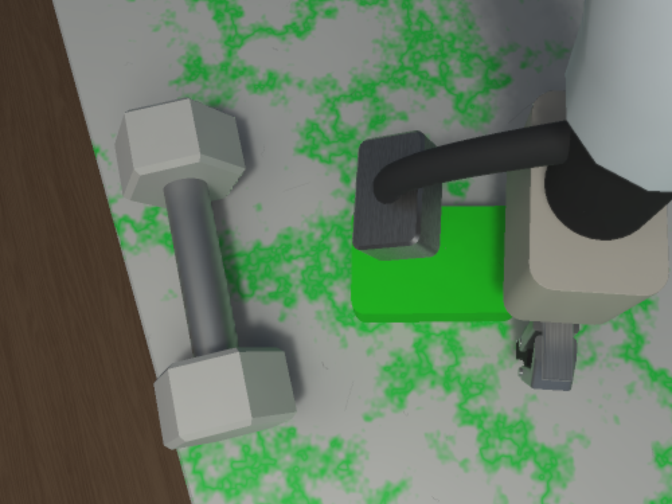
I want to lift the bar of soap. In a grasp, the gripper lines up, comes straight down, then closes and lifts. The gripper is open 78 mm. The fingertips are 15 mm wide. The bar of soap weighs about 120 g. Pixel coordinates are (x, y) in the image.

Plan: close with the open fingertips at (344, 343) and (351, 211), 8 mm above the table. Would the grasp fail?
Yes
